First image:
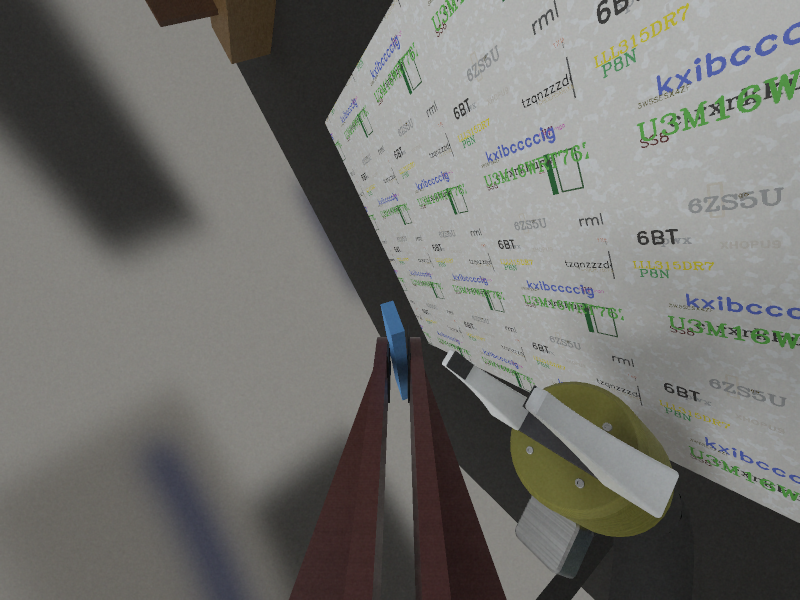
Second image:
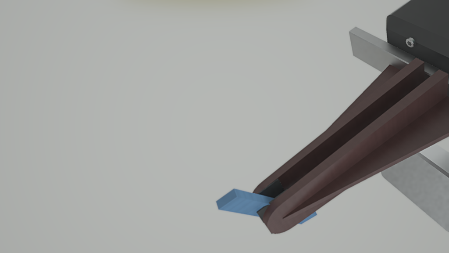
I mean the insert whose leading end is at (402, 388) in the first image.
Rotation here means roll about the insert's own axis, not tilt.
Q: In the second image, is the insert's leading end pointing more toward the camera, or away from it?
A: Toward

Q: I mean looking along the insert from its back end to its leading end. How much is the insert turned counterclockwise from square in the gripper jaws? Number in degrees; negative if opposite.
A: 18
